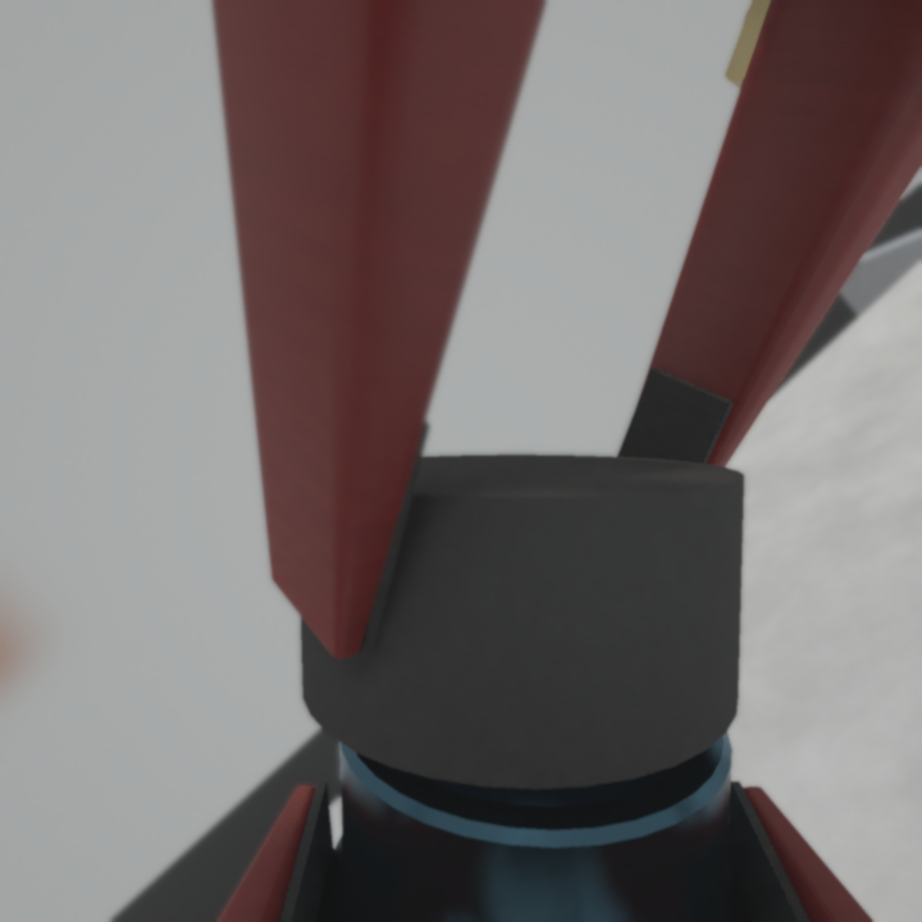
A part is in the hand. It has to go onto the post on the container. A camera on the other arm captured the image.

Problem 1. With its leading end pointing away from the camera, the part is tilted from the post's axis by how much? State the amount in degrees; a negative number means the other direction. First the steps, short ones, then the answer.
If it were straight, the part would be seen about 65° from end-on
It's seen about 67° from end-on
Its tail end leans 67 - 65 = 2° farther from the camera, so its leading end points closer to the camera
Answer: -2

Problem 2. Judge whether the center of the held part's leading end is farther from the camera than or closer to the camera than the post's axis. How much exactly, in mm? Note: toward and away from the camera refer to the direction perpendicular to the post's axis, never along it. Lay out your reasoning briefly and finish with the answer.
Leading end at (513, 668), post at (529, 706)
Gap along the axis ≈ 5.9 mm
Pushed straight on, it lands at (513, 709)
Its miss has a component of 3.7 px closer to the camera
Scale that way ≈ 3.59 px/mm
Offset = 3.7 / 3.59 = 1.0 mm
Answer: closer, 1.0 mm
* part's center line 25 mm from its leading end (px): (513, 487)
